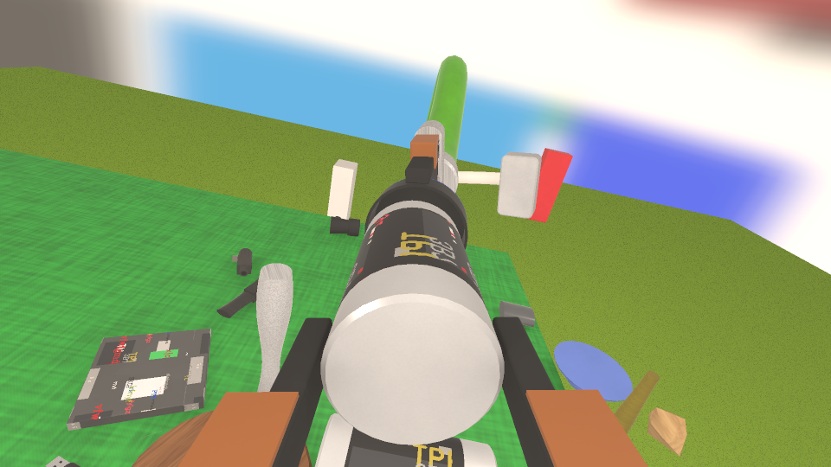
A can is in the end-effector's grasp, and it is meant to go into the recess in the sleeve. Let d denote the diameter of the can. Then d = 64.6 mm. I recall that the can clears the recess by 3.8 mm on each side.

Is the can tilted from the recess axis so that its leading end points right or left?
left

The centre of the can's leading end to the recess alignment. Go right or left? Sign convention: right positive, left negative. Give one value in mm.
-0.4

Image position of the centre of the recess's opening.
[415, 235]

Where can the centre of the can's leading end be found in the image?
[412, 246]

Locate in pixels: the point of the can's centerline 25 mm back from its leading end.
[412, 261]

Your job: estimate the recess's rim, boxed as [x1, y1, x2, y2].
[367, 187, 464, 279]

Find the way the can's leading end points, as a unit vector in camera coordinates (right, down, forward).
[-0.01, -0.33, 0.94]

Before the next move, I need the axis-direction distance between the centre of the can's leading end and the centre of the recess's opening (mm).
23.9

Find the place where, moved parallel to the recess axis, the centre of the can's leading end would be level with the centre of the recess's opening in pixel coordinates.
[416, 234]
